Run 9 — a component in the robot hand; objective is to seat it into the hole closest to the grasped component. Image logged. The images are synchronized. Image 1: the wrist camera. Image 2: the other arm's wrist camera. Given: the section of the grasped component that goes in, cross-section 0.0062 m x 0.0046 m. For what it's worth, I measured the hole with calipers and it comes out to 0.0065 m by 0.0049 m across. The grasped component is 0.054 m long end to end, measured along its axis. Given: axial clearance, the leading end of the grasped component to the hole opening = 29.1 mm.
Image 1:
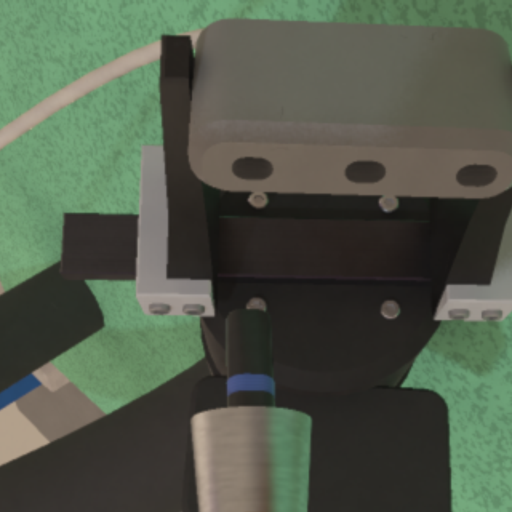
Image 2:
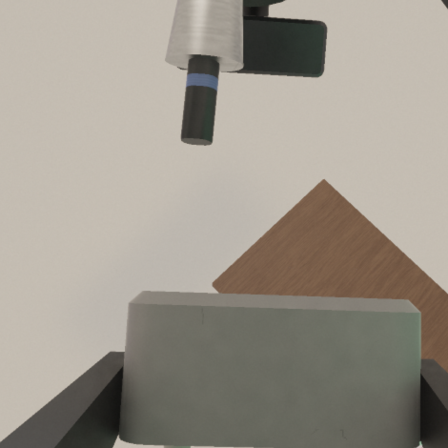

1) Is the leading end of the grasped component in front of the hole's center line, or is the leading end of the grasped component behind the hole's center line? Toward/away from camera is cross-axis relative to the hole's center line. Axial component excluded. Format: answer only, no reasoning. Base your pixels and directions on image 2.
behind
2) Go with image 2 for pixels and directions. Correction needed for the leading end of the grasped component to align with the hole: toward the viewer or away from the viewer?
toward
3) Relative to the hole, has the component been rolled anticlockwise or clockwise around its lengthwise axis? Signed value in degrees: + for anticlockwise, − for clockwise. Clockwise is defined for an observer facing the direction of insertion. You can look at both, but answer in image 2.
-2
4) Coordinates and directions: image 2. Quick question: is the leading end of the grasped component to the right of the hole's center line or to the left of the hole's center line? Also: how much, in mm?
0.2 mm right
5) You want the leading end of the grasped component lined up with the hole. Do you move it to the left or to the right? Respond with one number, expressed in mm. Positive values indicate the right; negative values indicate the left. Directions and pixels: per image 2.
-0.2
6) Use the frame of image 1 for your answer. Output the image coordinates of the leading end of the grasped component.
(249, 318)
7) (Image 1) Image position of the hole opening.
(252, 168)
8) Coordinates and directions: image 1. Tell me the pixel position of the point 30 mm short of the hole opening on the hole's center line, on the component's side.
(248, 328)
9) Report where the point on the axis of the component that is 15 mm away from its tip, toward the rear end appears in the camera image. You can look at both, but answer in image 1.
(251, 413)
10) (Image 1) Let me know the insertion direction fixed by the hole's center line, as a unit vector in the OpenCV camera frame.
[-0.02, -0.87, 0.50]
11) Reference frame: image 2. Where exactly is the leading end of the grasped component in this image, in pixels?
(196, 141)
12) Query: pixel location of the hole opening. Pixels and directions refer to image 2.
(186, 292)
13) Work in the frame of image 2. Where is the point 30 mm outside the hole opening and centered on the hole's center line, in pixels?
(195, 135)
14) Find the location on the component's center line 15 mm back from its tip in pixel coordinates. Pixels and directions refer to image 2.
(203, 68)
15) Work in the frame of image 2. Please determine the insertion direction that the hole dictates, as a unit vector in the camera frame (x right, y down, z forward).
[-0.03, 0.99, -0.12]
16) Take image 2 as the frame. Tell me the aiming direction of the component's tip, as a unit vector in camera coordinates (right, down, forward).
[-0.07, 0.99, -0.12]
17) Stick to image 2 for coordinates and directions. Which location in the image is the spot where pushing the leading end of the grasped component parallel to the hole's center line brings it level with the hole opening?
(187, 292)
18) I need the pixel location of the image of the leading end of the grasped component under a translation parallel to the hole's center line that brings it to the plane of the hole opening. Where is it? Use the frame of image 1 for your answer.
(252, 162)
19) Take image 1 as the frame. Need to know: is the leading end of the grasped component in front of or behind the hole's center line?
in front
